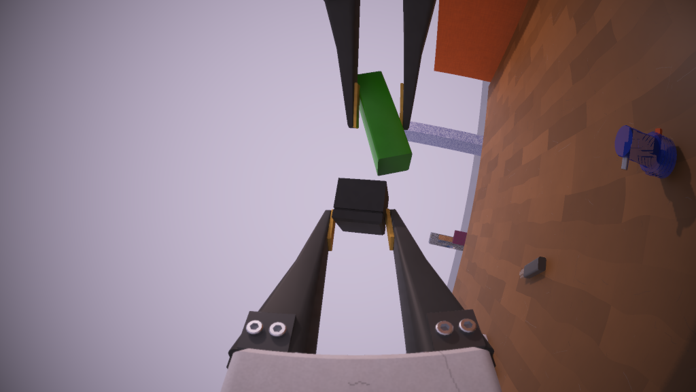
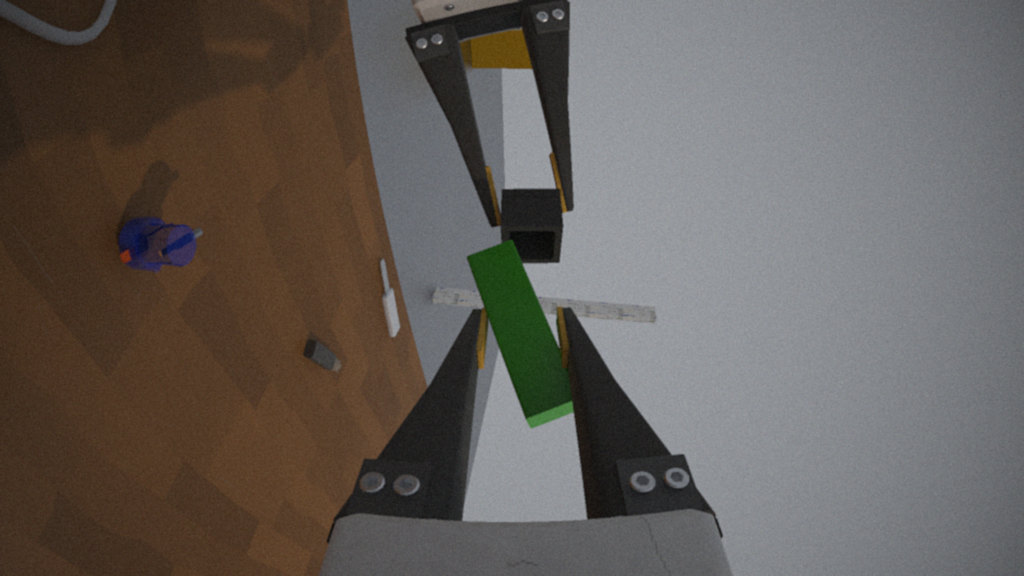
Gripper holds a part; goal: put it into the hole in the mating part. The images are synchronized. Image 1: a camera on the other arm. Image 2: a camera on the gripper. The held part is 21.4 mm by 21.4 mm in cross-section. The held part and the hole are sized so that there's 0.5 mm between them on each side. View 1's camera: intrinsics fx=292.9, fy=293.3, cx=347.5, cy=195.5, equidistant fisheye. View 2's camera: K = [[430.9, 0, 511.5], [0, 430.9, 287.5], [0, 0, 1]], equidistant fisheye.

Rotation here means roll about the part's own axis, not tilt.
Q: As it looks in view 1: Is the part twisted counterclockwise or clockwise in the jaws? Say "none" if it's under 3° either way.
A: Clockwise
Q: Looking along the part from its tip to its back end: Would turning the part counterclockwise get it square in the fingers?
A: Yes
